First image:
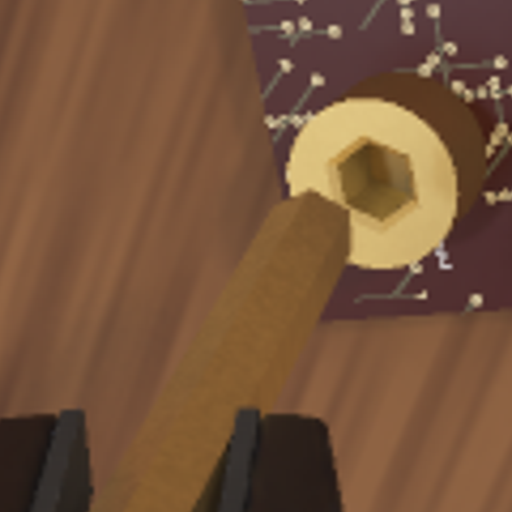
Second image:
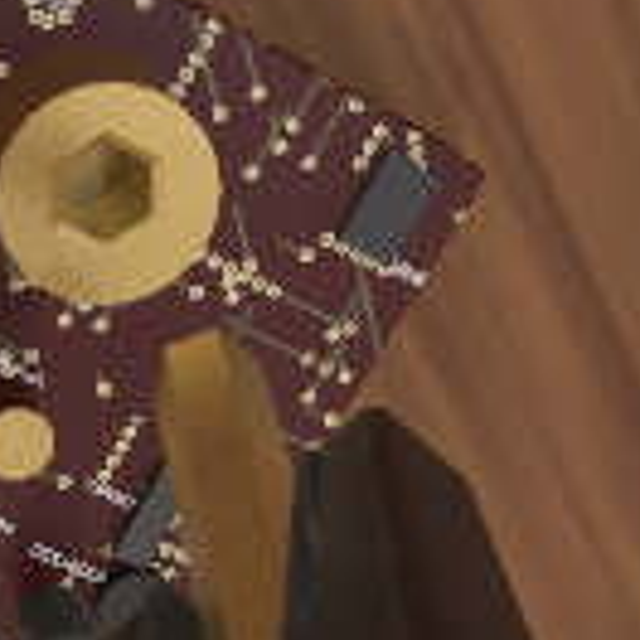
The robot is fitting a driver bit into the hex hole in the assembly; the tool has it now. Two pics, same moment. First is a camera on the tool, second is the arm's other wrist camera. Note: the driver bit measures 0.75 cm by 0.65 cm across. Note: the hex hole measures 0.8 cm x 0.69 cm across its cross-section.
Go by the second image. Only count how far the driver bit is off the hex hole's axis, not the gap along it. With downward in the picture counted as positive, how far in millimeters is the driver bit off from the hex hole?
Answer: +5.1 mm
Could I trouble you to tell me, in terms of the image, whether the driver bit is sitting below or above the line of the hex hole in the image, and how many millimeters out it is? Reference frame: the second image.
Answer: Below, 5.1 mm
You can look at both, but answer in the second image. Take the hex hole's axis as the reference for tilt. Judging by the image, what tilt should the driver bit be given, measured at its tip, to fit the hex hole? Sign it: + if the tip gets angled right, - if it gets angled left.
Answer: -9°
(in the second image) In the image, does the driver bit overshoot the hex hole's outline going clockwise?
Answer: Yes.
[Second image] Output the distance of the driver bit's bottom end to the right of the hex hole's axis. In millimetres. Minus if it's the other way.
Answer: 1.1
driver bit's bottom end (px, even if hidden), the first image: (314, 225)
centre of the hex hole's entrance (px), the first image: (372, 184)
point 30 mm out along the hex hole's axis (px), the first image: (250, 299)
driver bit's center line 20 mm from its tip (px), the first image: (247, 348)
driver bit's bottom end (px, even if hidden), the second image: (206, 377)
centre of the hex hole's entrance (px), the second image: (109, 196)
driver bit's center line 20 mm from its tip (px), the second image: (238, 505)
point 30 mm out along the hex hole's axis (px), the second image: (215, 346)
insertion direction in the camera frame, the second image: [-0.33, -0.48, 0.82]
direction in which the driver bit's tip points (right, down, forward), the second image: [-0.17, -0.48, 0.86]
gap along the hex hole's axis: 23.1 mm
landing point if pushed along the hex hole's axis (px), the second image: (127, 260)
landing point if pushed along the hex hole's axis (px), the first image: (402, 144)
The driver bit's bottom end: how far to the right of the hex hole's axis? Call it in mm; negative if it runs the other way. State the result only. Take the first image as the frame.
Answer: 3.1
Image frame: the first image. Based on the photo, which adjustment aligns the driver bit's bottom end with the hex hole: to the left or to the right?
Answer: left
